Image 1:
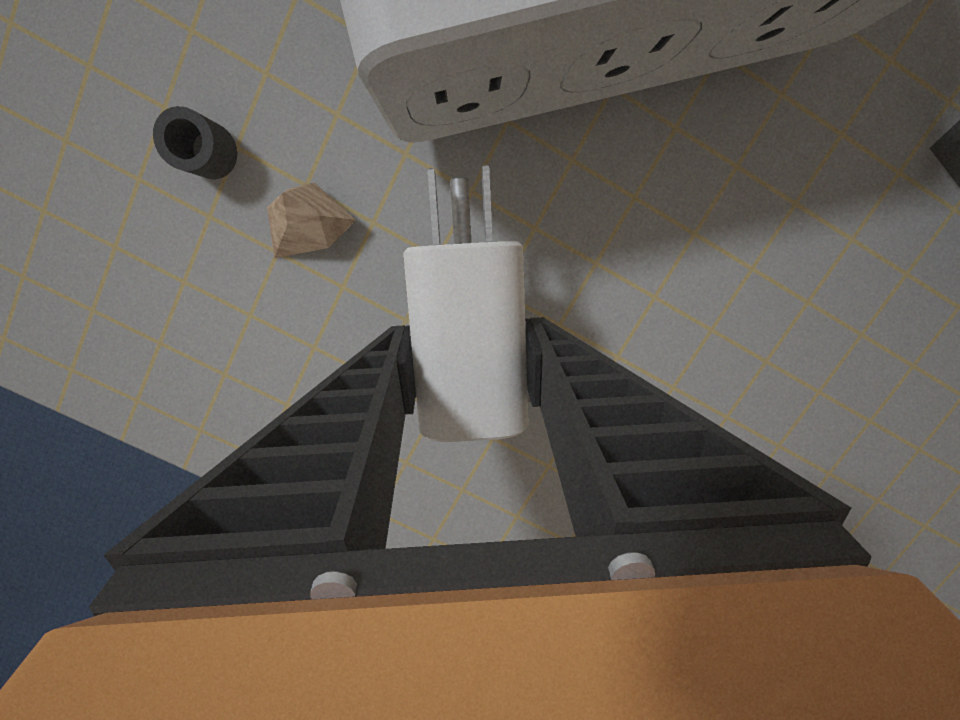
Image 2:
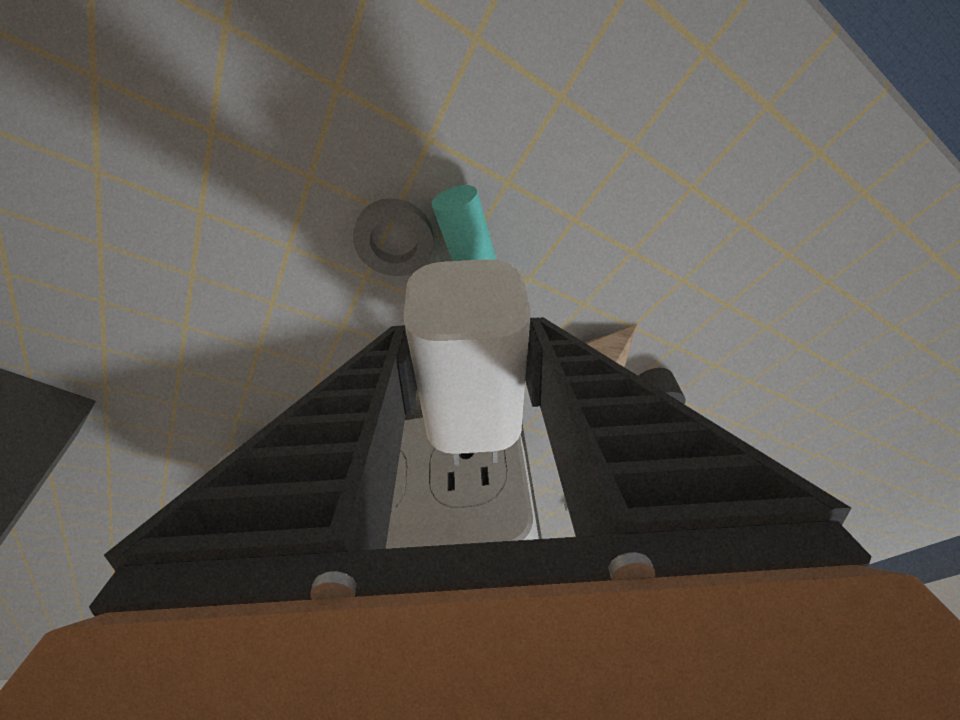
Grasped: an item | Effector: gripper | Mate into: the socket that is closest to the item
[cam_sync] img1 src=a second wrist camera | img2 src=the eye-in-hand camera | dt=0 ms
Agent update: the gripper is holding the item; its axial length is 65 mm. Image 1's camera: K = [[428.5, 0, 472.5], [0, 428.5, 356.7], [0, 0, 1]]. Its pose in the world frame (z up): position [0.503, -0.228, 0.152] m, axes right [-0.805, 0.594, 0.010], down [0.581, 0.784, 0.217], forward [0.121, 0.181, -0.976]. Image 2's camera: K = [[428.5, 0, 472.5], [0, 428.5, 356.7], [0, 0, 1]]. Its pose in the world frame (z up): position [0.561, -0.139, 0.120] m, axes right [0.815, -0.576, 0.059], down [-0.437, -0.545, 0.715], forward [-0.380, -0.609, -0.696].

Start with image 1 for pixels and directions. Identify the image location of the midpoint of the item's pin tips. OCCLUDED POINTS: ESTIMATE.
(458, 173)
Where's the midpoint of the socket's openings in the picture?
(468, 99)
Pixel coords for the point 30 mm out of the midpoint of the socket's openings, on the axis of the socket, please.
(493, 225)
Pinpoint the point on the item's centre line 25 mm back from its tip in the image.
(464, 275)
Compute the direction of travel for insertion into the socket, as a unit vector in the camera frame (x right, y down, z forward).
[-0.22, -0.95, -0.21]
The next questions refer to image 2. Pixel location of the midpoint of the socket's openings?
(467, 466)
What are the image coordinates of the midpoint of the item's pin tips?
(474, 443)
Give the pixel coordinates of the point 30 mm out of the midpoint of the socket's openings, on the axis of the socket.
(448, 420)
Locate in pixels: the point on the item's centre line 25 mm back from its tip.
(472, 398)
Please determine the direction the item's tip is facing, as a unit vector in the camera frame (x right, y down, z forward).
[0.04, 0.69, 0.72]
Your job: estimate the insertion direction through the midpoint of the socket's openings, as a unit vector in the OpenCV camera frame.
[0.20, 0.68, 0.71]
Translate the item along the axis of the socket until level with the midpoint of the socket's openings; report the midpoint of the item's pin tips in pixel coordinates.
(483, 466)
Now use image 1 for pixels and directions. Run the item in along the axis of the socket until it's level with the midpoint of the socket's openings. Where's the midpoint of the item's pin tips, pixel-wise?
(443, 103)
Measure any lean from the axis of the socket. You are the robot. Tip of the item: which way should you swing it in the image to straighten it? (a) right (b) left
b
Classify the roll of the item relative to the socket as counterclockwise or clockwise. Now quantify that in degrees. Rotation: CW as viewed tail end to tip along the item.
1° clockwise
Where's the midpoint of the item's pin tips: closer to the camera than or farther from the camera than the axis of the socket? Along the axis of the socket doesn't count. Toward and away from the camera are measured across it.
closer
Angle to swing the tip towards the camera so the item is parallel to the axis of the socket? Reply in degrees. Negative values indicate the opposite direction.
+1
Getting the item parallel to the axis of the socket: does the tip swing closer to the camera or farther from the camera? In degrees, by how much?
1° closer
